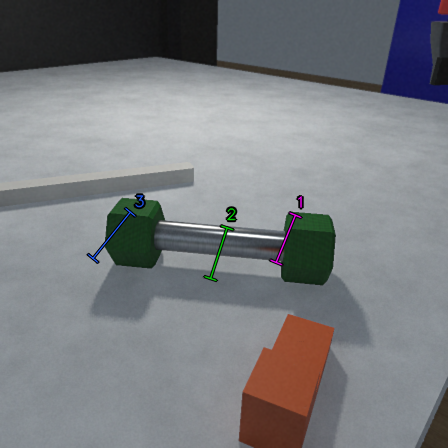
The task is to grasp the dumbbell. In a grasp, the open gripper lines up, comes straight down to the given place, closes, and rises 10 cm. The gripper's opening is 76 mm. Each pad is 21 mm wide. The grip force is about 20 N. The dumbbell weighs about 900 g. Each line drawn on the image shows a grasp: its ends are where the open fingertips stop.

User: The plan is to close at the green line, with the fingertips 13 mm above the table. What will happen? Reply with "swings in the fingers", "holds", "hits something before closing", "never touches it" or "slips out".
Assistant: holds
